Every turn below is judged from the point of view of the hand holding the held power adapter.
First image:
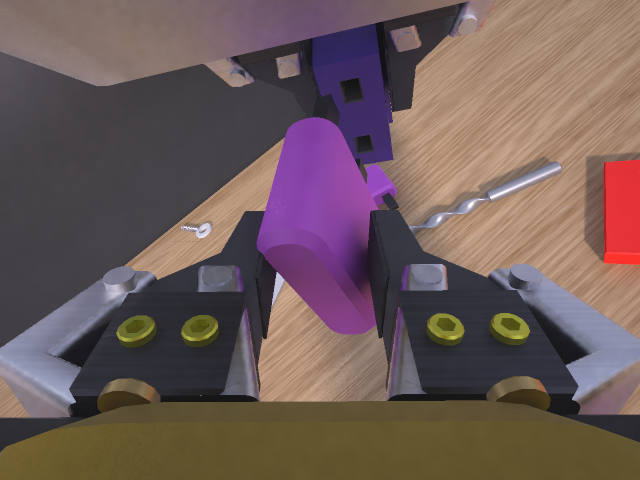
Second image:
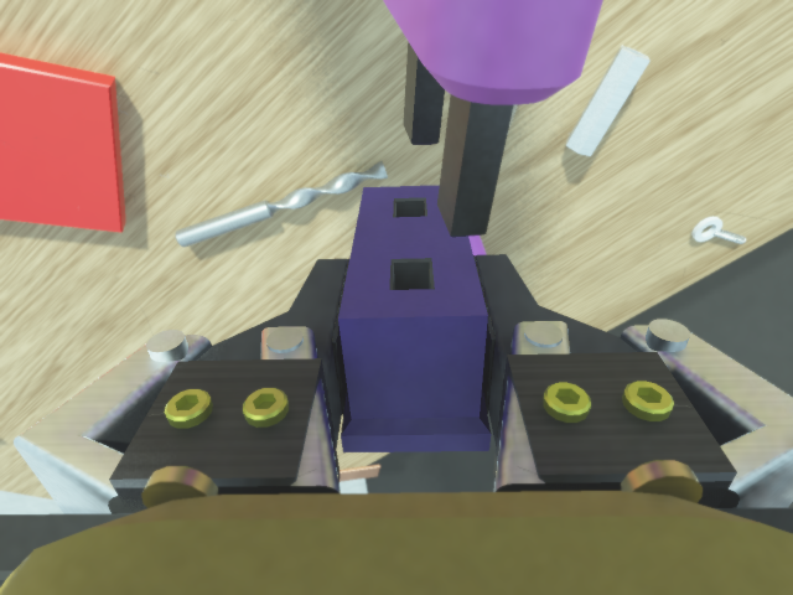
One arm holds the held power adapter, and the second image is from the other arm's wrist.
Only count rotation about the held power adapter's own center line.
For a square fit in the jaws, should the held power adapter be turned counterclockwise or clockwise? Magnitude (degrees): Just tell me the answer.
24° clockwise
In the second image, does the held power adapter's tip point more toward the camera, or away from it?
Away
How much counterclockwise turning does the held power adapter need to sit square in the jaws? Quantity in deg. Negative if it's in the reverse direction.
-24
